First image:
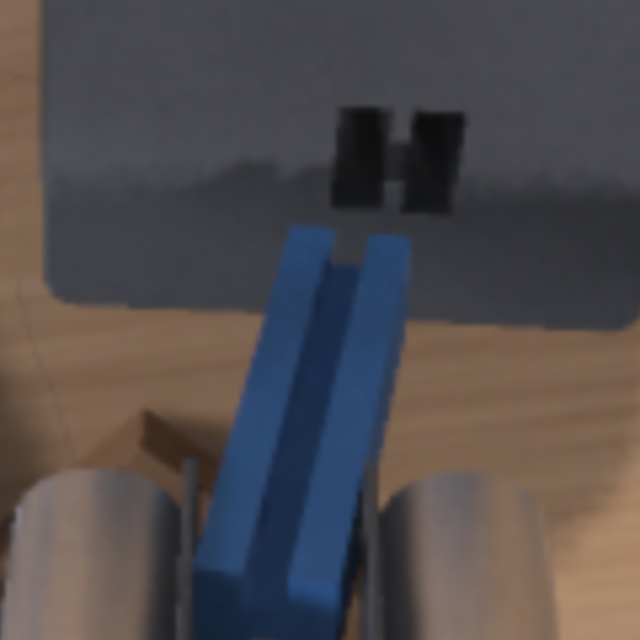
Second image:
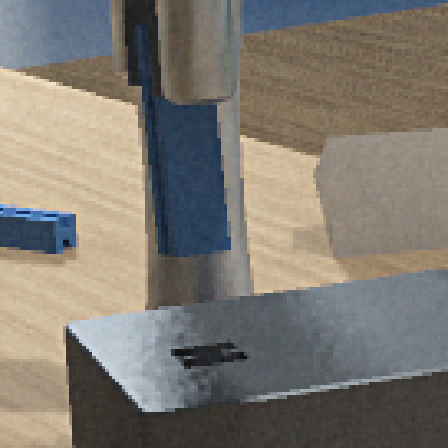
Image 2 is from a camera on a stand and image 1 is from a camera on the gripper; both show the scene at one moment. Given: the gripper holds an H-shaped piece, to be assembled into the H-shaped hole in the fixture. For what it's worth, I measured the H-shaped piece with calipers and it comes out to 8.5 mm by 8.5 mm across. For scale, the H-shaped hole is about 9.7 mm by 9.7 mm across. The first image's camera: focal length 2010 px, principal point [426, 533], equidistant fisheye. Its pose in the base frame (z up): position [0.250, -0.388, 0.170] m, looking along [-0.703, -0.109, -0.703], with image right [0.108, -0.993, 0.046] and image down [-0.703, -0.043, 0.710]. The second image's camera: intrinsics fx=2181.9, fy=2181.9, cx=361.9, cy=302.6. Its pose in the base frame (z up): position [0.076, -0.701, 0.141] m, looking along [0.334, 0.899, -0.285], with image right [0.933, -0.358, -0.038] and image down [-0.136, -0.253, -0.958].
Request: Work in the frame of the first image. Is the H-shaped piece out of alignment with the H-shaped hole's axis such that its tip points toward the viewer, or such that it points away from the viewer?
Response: away

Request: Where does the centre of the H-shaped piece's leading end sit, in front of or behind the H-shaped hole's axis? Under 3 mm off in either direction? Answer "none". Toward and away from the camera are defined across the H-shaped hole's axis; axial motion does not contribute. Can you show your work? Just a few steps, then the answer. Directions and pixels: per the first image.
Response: The first image: tip at [349, 279], H-shaped hole at [397, 161]
The second image: tip at [194, 252], H-shaped hole at [209, 354]
Let g be the gap along the axis, d the offset away from the first image's camera, and s the offset to the right in the first image
s ≈ -3.9 mm
In the first image it looks 8.2 mm out along the axis: 0.57 g + 0.82 d + 0.02 s = 8.2
In the second image it looks 15.4 mm out along the axis: 0.95 g - 0.12 d - 0.28 s = 15.4
Solving: g = 15.0 mm, d = -0.3 mm
Final answer: none

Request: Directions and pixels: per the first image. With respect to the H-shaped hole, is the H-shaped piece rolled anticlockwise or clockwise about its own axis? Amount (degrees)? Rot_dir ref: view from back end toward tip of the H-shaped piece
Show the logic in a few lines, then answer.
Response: Across its tip, its midline runs from [290, 273] to [408, 286]
Matched to the H-shaped hole, that would run from [290, 270] to [408, 289]
So it's rolled about 3° anticlockwise
Final answer: 3° anticlockwise

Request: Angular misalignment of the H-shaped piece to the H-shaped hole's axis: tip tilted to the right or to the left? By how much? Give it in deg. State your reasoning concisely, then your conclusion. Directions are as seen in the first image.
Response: Tip at [349, 279]
30 mm back along its center line: [277, 577]
If it were straight, that would be at [358, 587]
The difference has a component of 80.6 px to the left
At about 16.57 px/mm, that's 80.6 / 16.57 = 4.9 mm
Its back end leans asin(4.9 / 30) = 9° that way, so its tip points to the right
Final answer: 9° right
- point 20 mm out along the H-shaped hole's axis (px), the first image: [407, 325]
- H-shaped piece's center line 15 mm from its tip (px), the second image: [184, 151]
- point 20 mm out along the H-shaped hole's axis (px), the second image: [201, 225]
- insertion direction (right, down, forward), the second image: [0.04, 0.96, 0.28]
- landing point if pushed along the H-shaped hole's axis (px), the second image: [200, 347]
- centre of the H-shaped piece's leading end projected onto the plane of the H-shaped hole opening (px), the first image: [346, 160]
